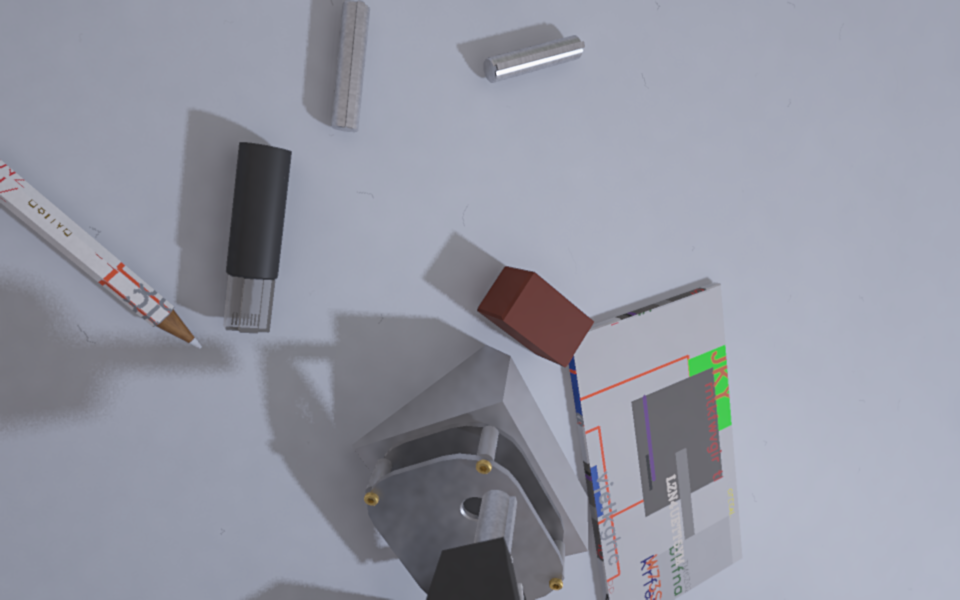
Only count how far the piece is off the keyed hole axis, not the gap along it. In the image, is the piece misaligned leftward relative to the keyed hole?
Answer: No

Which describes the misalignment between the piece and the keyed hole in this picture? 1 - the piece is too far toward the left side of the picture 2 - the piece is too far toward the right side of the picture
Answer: 2

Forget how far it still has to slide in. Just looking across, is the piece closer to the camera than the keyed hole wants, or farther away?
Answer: closer

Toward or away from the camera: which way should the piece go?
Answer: Away from the camera

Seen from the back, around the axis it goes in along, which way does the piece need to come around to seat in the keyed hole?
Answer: Counterclockwise

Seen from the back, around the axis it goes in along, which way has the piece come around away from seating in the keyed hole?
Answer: Clockwise

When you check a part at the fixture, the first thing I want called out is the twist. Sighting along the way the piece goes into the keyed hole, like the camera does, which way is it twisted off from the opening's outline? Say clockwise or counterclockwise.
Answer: clockwise
